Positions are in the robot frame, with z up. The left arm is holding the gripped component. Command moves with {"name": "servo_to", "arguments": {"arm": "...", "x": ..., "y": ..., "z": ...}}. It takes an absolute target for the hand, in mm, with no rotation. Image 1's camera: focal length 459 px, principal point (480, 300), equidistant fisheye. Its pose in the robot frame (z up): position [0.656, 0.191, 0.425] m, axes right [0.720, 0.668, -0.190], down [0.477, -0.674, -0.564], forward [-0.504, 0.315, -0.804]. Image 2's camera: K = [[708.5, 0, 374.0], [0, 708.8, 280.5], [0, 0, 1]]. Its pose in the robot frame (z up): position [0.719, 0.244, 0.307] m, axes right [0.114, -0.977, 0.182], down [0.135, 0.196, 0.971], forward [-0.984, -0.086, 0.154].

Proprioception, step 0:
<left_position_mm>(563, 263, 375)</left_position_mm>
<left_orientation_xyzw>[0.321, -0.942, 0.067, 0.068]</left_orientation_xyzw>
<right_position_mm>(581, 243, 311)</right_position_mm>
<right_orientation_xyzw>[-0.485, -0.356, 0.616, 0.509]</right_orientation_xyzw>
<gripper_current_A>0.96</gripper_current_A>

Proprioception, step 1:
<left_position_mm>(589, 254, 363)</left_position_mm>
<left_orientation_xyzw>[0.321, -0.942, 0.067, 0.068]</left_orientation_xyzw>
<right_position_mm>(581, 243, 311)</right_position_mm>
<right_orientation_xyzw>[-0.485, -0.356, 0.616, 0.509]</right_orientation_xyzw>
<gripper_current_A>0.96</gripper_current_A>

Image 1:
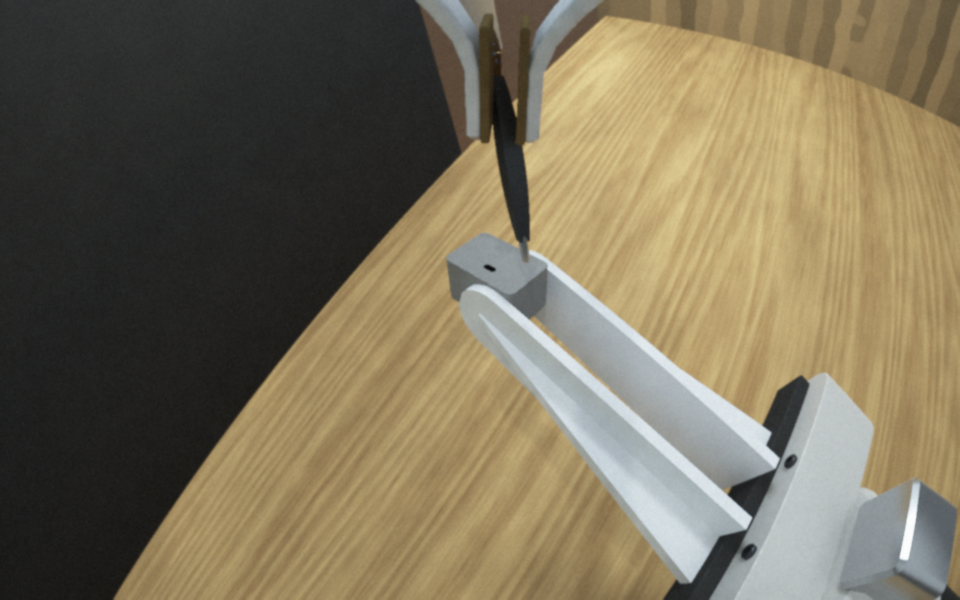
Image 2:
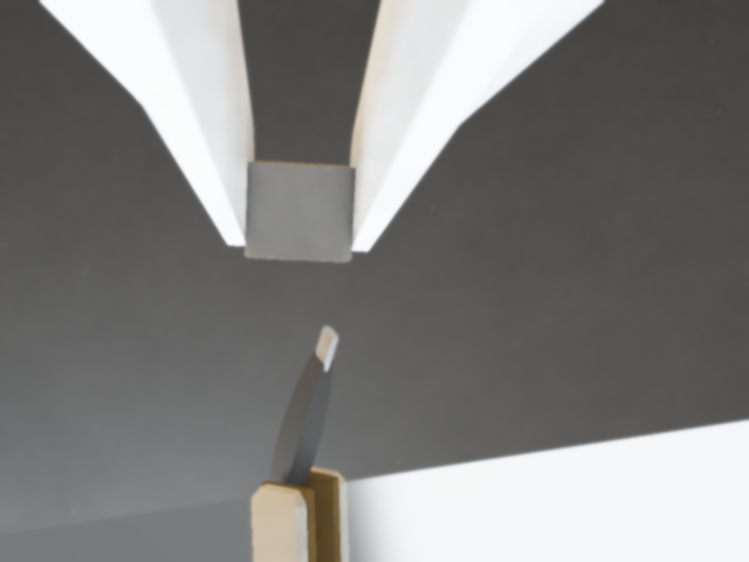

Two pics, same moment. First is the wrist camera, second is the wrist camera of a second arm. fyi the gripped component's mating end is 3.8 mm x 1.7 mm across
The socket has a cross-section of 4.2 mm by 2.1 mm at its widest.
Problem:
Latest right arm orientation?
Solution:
[-0.485, -0.356, 0.616, 0.509]
